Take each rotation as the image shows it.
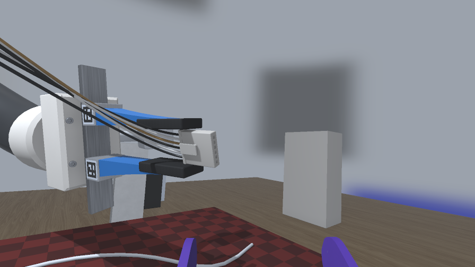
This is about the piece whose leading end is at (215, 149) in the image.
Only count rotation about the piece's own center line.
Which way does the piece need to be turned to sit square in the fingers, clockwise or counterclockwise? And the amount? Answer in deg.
Clockwise, 12°
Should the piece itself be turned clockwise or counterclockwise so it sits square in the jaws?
Clockwise
